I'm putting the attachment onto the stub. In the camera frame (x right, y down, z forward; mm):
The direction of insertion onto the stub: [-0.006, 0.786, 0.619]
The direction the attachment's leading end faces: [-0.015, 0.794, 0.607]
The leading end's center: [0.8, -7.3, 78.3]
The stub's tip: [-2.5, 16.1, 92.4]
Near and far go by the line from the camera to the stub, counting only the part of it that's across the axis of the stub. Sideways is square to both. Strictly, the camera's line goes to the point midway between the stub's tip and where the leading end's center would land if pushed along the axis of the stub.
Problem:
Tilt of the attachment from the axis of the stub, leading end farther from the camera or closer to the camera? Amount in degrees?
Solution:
Closer, 1°
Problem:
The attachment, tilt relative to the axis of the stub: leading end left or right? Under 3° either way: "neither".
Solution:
neither
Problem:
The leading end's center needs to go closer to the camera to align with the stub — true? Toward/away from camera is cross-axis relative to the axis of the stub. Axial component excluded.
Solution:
Yes
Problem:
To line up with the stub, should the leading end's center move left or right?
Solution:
Left
